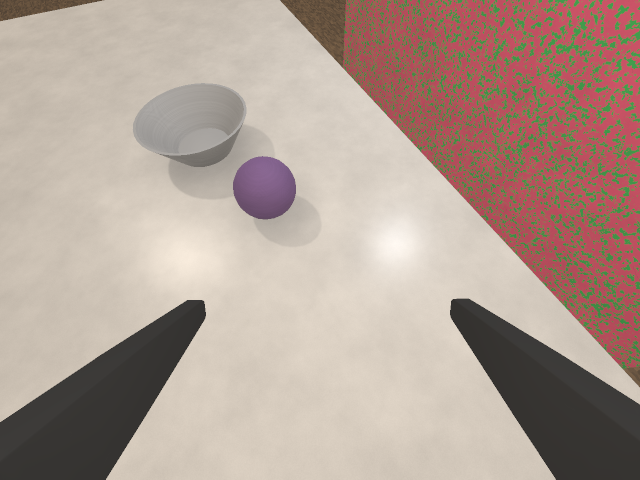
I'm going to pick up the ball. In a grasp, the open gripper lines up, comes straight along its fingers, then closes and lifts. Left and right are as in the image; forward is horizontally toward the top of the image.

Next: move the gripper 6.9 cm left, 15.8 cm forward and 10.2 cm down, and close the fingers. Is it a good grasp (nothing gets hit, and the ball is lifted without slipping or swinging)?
No.

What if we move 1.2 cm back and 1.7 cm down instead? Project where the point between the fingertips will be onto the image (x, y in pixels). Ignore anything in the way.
(327, 343)

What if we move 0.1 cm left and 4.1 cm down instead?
(325, 330)

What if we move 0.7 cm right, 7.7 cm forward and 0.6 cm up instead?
(337, 169)

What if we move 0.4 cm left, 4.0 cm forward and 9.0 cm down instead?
(321, 292)
